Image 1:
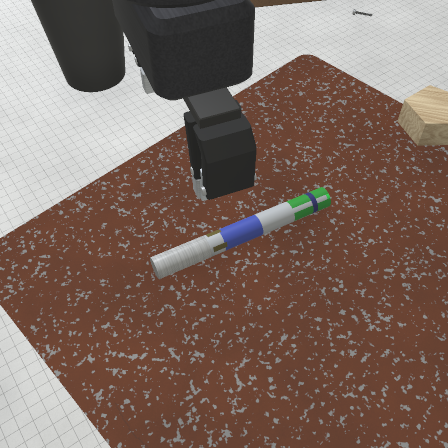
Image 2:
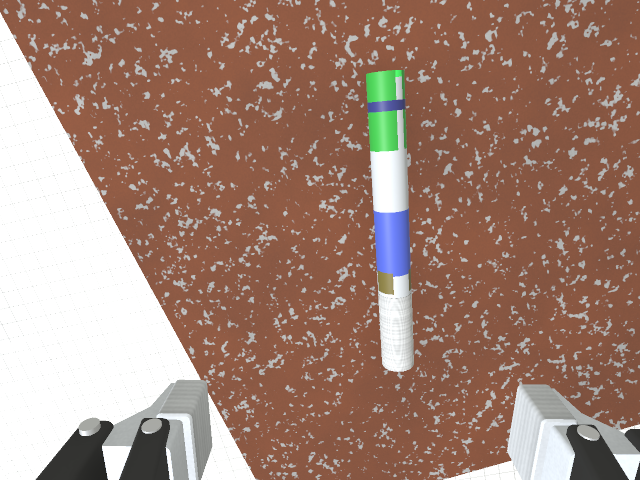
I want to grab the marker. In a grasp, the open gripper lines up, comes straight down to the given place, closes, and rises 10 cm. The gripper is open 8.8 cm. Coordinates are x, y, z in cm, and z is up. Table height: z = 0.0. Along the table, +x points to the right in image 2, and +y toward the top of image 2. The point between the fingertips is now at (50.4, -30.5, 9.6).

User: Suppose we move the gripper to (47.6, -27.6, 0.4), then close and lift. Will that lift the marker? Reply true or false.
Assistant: false

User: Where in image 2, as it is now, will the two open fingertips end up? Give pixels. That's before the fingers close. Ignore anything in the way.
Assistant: (199, 231) and (382, 233)

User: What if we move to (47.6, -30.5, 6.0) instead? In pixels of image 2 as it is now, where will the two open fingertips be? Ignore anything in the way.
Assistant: (162, 348) and (397, 351)

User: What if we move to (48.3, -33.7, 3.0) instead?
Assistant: (209, 374) and (399, 377)

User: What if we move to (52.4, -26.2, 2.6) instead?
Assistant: (295, 215) and (507, 217)
